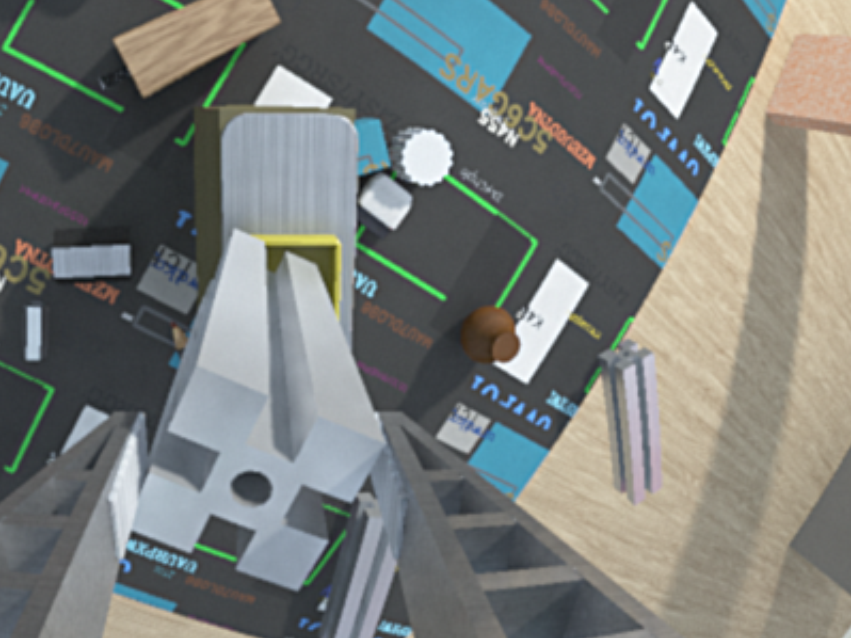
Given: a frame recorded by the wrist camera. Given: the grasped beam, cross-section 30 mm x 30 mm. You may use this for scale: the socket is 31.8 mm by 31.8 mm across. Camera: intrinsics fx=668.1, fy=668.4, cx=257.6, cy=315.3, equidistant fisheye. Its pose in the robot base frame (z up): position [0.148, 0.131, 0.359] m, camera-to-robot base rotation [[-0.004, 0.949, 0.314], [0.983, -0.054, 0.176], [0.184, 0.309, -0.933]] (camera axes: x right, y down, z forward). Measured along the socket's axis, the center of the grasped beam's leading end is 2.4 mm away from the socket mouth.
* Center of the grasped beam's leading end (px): [257, 286]
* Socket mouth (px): [289, 290]
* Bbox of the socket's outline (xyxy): [242, 245, 336, 334]
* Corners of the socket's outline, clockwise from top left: [242, 245], [336, 245], [333, 334], [243, 334]
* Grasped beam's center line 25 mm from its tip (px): [256, 305]
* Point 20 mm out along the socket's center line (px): [291, 308]
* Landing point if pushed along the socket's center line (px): [257, 284]
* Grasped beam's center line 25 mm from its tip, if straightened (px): [256, 308]

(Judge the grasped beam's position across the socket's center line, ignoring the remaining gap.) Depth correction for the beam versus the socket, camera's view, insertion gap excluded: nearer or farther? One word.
farther

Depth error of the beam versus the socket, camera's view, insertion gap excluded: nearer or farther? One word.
nearer

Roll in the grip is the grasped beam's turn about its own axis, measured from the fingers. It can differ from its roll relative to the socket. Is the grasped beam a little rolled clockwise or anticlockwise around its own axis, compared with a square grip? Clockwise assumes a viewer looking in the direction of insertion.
Clockwise

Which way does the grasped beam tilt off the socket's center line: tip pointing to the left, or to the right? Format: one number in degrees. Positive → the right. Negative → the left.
0

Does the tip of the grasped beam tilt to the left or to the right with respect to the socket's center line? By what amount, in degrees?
0 deg

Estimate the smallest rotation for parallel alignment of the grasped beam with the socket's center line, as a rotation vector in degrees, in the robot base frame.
[0, 3, 0]

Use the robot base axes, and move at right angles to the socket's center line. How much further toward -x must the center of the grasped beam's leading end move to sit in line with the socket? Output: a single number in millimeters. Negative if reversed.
-2.2

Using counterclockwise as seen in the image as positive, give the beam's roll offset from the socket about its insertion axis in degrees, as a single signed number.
-24

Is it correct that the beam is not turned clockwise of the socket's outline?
No

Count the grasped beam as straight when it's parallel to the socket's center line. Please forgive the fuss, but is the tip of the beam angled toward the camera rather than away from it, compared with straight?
No

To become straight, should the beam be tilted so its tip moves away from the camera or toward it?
It should be tilted so its tip moves toward the camera.

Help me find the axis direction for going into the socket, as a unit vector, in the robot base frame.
[0.00, 0.18, -0.98]
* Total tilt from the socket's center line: 3 deg
